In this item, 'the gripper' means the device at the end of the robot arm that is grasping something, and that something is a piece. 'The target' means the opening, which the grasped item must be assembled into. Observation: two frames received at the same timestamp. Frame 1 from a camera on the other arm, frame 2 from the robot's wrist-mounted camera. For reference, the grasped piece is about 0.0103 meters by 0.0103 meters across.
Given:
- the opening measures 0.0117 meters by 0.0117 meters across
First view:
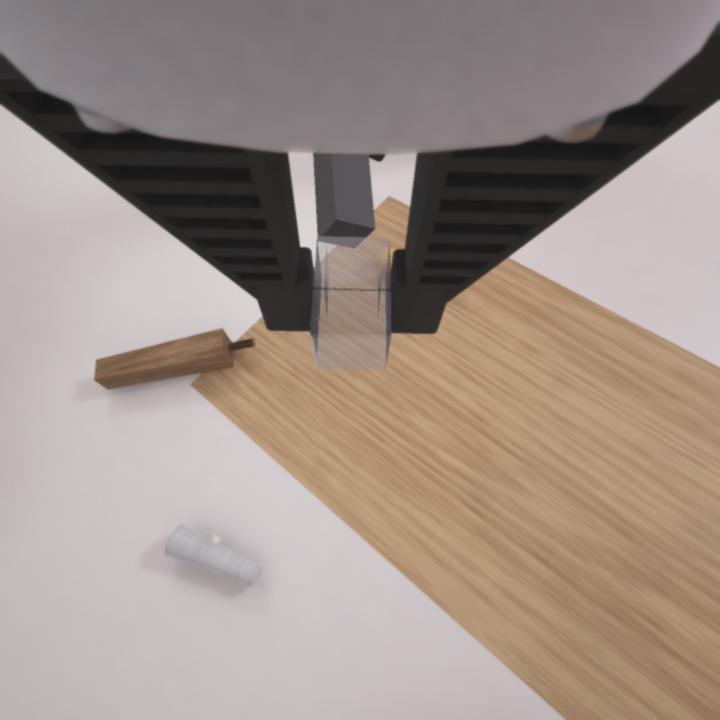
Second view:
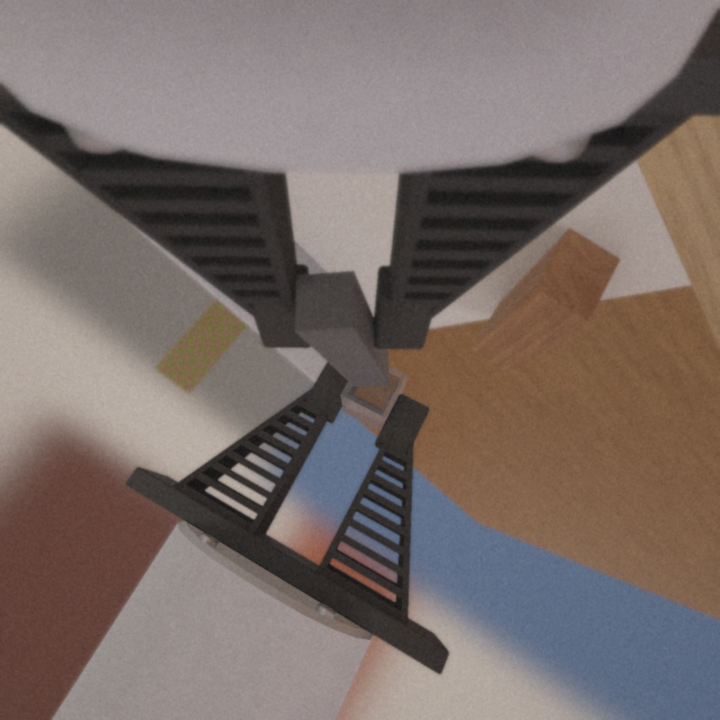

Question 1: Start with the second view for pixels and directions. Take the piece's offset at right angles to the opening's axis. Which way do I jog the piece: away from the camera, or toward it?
toward
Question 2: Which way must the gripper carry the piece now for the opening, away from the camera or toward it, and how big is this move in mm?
Toward the camera, 2.1 mm.
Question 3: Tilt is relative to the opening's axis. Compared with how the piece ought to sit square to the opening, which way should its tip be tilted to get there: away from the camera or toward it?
Toward it
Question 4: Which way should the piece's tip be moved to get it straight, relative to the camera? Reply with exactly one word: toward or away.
toward
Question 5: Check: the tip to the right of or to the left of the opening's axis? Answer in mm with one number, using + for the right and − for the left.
-1.3
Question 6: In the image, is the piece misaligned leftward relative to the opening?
Yes
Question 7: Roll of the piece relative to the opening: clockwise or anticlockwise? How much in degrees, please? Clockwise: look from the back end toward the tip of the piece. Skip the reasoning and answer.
anticlockwise, 28°
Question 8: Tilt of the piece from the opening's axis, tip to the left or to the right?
right
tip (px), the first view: (346, 235)
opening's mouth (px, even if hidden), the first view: (353, 259)
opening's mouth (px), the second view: (374, 384)
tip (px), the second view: (371, 369)
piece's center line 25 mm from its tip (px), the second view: (356, 347)
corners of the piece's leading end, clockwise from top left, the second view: (354, 352), (388, 351), (389, 385), (354, 386)
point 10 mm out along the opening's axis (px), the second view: (375, 374)
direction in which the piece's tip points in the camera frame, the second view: [0.17, 0.22, 0.96]
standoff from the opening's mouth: 8.4 mm
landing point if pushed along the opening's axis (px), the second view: (370, 377)
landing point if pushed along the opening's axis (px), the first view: (345, 263)
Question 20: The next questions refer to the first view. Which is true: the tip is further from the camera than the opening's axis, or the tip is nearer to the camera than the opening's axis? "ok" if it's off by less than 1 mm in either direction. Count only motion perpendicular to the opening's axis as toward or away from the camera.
further
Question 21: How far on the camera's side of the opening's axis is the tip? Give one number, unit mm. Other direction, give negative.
-1.5
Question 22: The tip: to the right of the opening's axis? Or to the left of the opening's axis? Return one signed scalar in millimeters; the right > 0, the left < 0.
-1.9
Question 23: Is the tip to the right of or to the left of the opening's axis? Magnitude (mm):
left, 1.9 mm
